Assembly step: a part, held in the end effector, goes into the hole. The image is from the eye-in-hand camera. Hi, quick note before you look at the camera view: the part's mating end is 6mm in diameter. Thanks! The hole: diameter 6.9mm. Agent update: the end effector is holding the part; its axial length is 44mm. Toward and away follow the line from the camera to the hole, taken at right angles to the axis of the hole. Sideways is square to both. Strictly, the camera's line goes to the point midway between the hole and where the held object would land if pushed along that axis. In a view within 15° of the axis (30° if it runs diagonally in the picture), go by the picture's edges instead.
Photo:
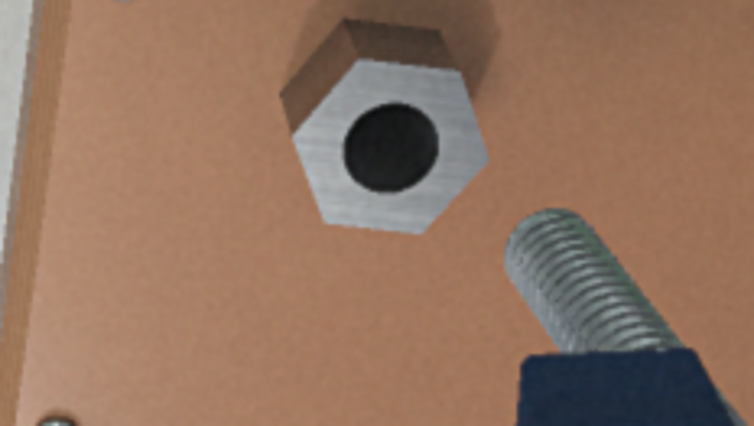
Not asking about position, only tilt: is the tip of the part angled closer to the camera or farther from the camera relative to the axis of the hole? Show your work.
Tip at [547, 247]
10 mm back along its center line: [600, 320]
If it were straight, that would be at [582, 316]
The difference has a component of 12.0 px farther from the camera
At about 14.66 px/mm, that's 12.0 / 14.66 = 0.8 mm
Its rear end leans asin(0.8 / 10) = 5° that way, so its tip points closer to the camera
=> Closer
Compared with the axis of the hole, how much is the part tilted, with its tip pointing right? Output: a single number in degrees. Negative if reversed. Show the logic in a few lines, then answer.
Tip at [547, 247]
10 mm back along its center line: [600, 320]
If it were straight, that would be at [582, 316]
The difference has a component of 15.1 px right
At about 17.5 px/mm, that's 15.1 / 17.5 = 0.9 mm
Its rear end leans asin(0.9 / 10) = 5° that way, so its tip points left
=> -5
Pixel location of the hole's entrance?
[390, 148]
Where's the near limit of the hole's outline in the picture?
[371, 108]
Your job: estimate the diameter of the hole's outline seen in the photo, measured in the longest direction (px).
99 px
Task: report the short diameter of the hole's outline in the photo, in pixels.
88 px
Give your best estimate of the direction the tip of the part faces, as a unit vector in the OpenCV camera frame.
[-0.10, -0.53, 0.84]
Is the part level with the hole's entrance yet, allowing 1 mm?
No
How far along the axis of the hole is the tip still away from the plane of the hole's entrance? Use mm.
17.8 mm
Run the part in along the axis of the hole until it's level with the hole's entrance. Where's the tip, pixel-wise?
[494, 146]
